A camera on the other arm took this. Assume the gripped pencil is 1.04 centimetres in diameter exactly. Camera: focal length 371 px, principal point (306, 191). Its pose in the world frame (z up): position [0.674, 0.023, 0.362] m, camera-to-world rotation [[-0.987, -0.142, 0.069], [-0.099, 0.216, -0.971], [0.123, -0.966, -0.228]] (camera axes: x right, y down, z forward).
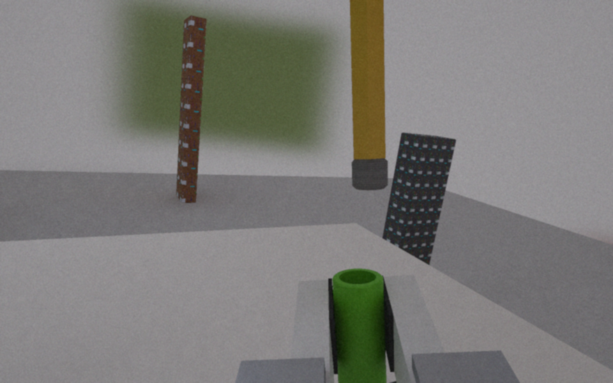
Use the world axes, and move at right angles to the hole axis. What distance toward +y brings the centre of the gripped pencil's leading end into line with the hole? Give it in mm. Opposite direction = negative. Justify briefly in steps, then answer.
Move to the right ≈ -4.9 mm, along [-0.98, 0.04, 0.19]
Move away from the viewer ≈ 2.2 mm, along [-0.05, -1.00, -0.06]
y: -4.9 × 0.04 + 2.2 × -1.0 = -2.4 mm
Answer: -2.4

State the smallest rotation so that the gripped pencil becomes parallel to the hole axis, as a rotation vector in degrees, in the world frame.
[0, 1, 0]

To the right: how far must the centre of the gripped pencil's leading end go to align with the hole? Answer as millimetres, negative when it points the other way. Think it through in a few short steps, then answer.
Leading end at (370, 188), hole at (357, 276)
Gap along the axis ≈ 28.3 mm
Pushed straight in, it lands at (373, 279)
Its miss has a component of 15.9 px to the right
Scale that way ≈ 3.26 px/mm
Offset = 15.9 / 3.26 = 4.9 mm
Answer: -4.9

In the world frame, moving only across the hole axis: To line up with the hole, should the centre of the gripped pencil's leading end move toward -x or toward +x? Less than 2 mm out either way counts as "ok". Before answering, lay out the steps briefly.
Move to the right ≈ -4.9 mm, along [-0.98, 0.04, 0.19]
Move away from the viewer ≈ 2.2 mm, along [-0.05, -1.00, -0.06]
x: -4.9 × -0.98 + 2.2 × -0.05 = 4.7 mm
Answer: +x

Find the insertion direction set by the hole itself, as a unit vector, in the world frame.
[-0.19, 0.07, -0.98]

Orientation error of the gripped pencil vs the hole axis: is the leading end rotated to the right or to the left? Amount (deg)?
1° left

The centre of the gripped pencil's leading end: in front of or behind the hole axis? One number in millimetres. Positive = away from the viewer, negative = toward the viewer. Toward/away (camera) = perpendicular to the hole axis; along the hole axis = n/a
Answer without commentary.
-2.2

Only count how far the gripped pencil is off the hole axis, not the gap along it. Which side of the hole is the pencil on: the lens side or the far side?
the lens side
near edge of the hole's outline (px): (357, 284)
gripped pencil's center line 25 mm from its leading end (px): (368, 101)
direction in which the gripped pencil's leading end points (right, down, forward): [0.04, 0.99, 0.14]
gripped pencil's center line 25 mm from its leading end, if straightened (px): (366, 101)
